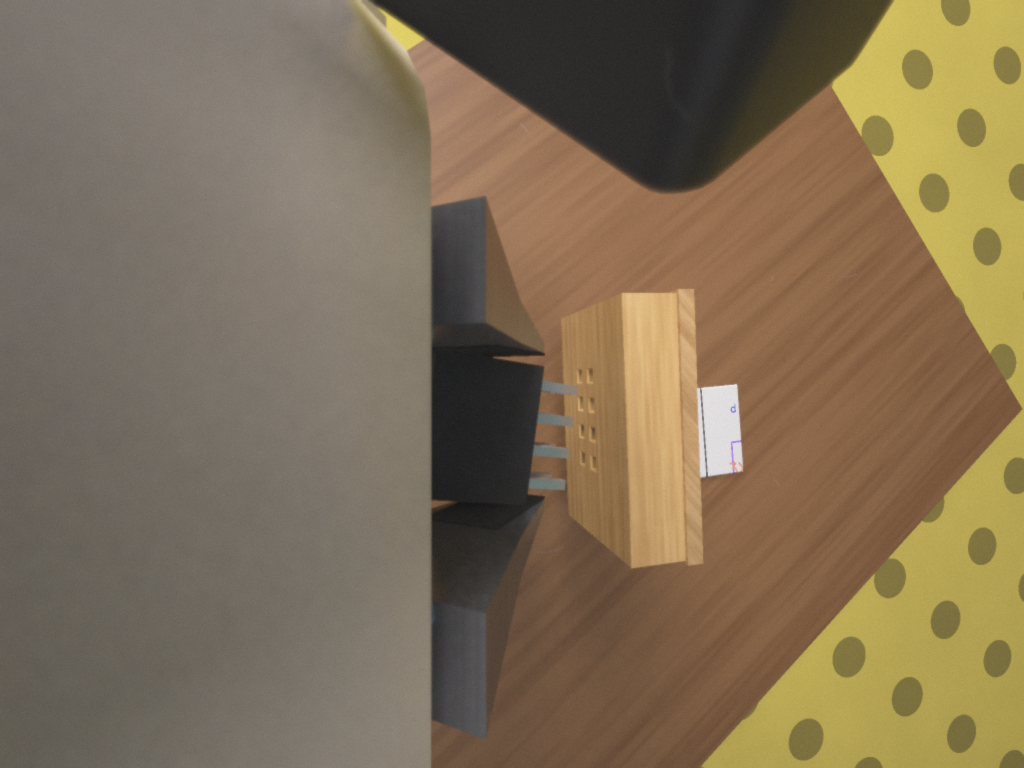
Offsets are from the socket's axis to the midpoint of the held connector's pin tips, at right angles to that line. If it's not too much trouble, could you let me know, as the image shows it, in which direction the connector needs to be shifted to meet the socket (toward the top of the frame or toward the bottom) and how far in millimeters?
Toward the top of the frame, 4.1 mm
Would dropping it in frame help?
No
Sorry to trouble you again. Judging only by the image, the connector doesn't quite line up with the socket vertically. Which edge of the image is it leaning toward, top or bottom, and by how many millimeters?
Bottom, 4.1 mm
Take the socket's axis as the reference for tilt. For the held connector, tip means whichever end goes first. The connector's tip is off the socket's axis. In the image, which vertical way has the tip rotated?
Down
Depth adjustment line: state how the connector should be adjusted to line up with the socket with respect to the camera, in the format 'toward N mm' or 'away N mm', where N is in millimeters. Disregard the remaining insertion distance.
away 6.3 mm
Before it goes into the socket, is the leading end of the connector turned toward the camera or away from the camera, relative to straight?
away
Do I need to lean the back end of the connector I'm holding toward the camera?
No.
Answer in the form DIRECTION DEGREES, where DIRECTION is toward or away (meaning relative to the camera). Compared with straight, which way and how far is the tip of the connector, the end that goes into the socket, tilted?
away 9.4
